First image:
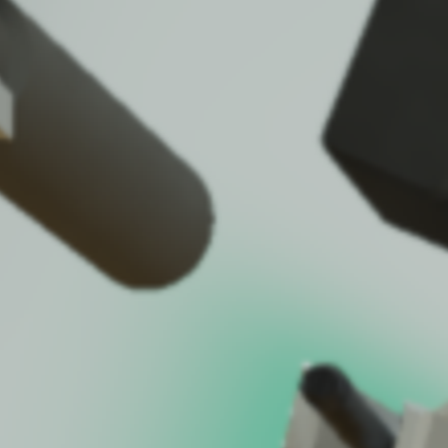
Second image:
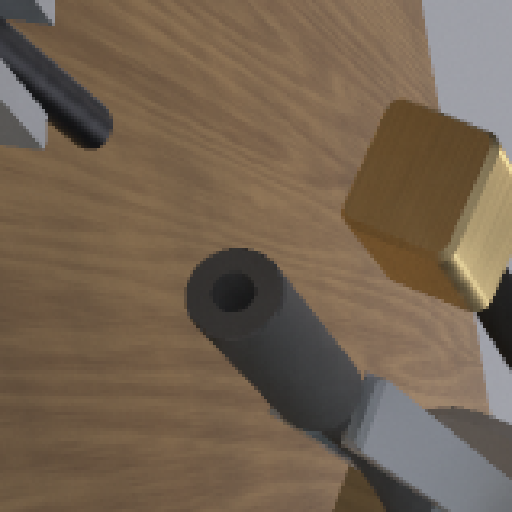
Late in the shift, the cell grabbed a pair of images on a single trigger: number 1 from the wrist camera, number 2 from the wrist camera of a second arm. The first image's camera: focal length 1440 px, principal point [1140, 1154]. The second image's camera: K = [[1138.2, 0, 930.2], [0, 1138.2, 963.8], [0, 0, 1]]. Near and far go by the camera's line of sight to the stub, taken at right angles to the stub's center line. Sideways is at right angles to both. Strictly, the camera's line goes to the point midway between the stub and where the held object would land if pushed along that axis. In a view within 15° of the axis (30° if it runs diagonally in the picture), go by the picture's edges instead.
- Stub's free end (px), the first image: [321, 381]
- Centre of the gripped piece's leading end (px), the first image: [152, 224]
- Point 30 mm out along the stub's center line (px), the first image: [155, 183]
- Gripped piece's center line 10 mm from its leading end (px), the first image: [57, 145]
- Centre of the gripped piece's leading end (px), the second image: [233, 292]
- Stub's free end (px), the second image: [96, 130]
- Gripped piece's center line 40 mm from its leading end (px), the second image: [388, 471]
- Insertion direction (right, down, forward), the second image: [-0.08, 0.07, -1.00]
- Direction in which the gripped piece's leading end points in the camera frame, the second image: [0.00, -0.12, -0.99]
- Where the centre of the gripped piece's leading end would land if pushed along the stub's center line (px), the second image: [103, 193]
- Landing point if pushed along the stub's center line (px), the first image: [263, 351]
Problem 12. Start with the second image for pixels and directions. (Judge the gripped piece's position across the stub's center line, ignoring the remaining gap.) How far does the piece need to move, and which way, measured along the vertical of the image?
4.7 mm toward the top
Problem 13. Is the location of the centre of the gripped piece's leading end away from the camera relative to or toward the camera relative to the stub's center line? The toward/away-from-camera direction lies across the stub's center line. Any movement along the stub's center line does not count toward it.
Toward
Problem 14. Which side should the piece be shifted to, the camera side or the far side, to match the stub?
The far side, 4.2 mm.
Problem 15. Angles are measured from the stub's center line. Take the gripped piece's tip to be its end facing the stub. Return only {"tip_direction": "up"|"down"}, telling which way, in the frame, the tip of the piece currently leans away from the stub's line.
{"tip_direction": "up"}
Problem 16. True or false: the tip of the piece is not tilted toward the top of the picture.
False
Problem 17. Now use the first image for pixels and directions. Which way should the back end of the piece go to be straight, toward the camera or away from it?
Toward the camera, by 7°.
